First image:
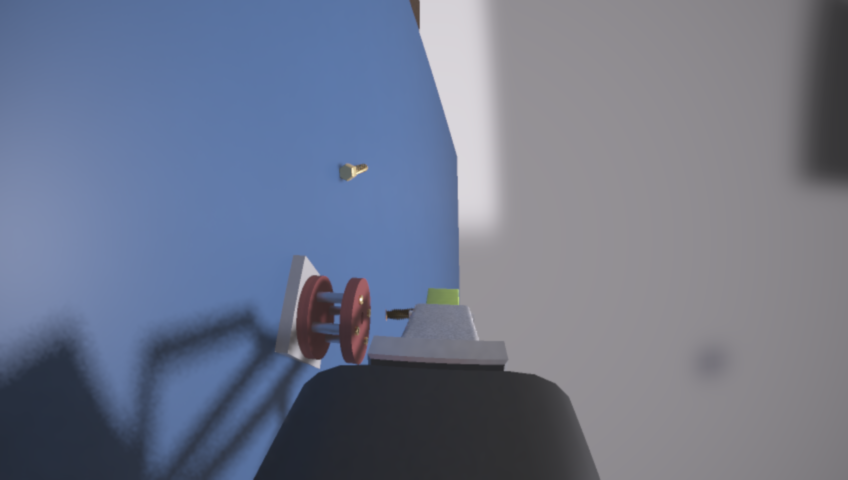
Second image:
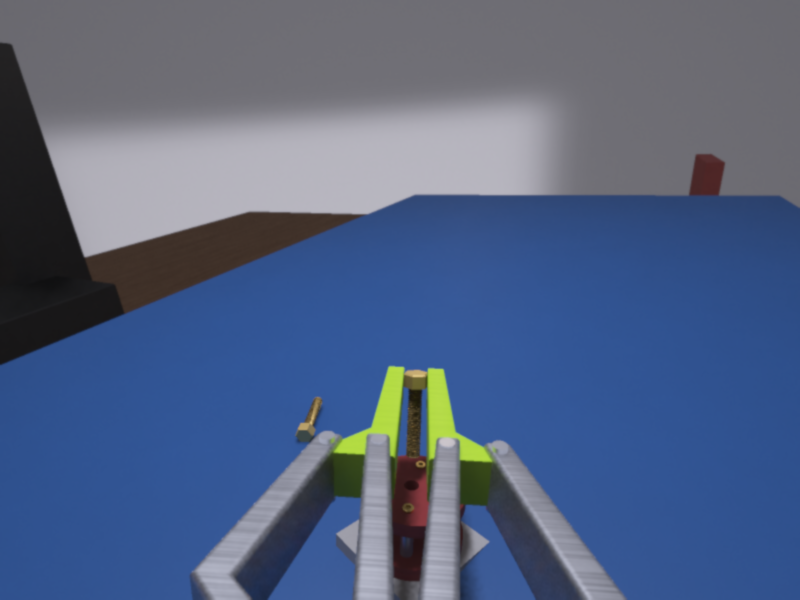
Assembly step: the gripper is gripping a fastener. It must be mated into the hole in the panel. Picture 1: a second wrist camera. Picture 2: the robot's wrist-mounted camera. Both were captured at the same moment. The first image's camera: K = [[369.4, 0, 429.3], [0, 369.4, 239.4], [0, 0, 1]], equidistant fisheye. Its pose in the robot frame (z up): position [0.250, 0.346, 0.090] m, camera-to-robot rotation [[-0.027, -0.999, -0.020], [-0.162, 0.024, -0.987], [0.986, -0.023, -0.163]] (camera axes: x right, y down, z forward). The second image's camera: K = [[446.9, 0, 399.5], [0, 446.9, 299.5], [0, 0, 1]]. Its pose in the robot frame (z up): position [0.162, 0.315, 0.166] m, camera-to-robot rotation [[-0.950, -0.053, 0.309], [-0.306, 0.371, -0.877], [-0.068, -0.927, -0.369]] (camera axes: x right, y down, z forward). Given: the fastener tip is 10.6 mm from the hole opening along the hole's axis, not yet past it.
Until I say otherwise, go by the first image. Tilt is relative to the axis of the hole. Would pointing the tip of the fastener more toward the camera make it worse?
Yes
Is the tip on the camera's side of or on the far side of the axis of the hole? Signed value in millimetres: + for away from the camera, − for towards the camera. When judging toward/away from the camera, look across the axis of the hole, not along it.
4.4
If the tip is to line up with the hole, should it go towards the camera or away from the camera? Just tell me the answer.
towards
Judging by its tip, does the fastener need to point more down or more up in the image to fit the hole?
up
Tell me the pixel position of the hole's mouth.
(362, 318)
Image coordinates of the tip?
(385, 314)
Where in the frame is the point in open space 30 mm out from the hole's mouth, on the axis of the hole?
(424, 322)
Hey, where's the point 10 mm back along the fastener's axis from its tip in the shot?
(405, 314)
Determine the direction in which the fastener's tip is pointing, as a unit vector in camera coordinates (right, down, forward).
[-0.99, 0.03, -0.16]
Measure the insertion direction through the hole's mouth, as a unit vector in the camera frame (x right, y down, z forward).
[-1.00, -0.04, 0.04]
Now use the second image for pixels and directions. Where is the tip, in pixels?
(412, 455)
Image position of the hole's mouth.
(411, 485)
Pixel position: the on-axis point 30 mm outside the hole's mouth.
(414, 420)
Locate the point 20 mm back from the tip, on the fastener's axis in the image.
(414, 407)
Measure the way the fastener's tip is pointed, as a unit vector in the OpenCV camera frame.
[-0.04, 1.00, 0.07]
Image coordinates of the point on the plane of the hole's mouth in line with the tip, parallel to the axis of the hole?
(411, 477)
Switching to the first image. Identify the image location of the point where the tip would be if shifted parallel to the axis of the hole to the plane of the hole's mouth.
(364, 313)
